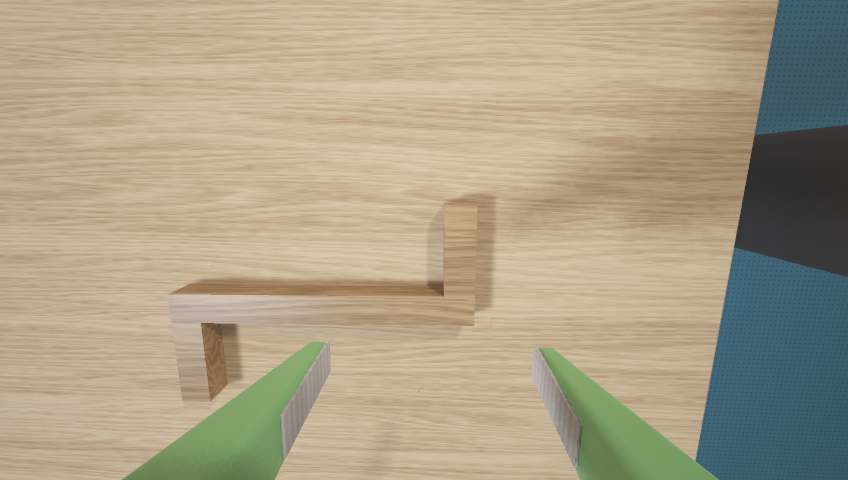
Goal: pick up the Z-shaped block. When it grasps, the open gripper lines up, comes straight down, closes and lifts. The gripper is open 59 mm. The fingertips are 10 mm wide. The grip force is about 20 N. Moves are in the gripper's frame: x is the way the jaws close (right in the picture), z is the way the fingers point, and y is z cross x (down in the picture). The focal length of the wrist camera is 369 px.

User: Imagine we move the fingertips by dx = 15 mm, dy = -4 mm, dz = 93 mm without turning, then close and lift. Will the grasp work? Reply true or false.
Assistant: true
